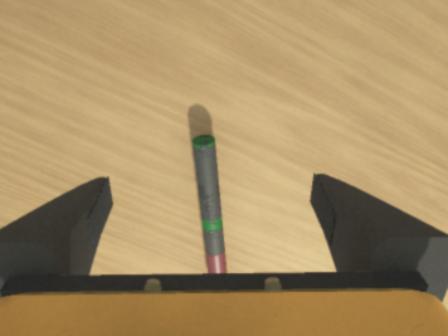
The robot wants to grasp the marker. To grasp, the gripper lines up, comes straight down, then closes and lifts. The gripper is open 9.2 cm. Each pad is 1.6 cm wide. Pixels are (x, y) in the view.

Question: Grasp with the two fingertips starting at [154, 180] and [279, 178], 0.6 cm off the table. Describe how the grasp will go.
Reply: It's held firmly, and lifts cleanly.
